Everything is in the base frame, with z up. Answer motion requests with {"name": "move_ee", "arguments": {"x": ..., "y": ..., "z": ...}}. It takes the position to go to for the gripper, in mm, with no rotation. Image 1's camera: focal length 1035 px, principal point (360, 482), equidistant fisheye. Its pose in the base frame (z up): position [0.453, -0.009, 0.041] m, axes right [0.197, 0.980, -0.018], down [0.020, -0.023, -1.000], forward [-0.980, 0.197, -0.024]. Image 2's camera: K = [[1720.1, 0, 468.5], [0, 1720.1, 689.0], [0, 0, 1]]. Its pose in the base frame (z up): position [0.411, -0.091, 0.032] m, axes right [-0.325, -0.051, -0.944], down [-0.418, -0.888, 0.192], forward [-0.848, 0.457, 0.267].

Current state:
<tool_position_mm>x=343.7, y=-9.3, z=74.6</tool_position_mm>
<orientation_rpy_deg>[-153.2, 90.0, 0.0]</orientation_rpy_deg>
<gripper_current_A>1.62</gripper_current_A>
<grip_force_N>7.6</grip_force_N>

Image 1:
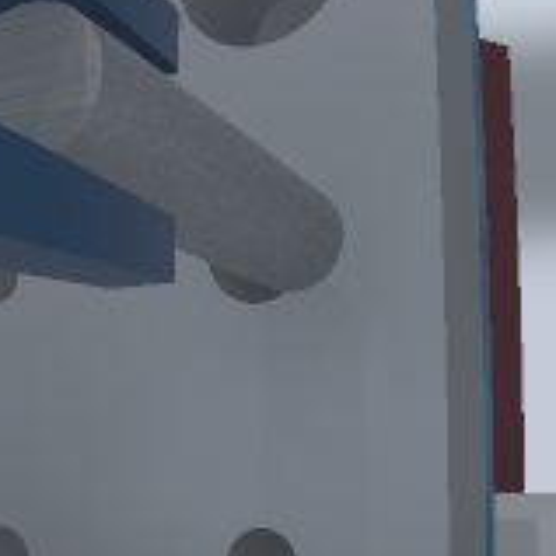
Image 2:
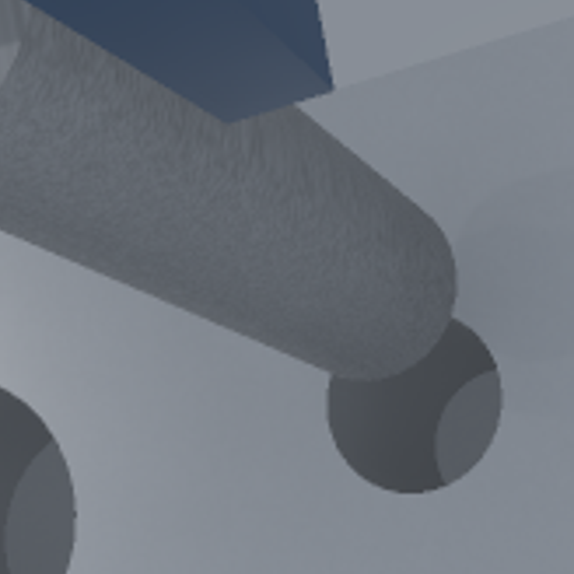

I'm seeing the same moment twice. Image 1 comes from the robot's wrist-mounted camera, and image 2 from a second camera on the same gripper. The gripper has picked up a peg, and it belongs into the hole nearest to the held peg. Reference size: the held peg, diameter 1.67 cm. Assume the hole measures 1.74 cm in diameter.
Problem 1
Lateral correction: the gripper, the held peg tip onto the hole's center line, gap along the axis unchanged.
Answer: {"name": "move_ee", "arguments": {"x": 339.6, "y": -17.5, "z": 75.0}}
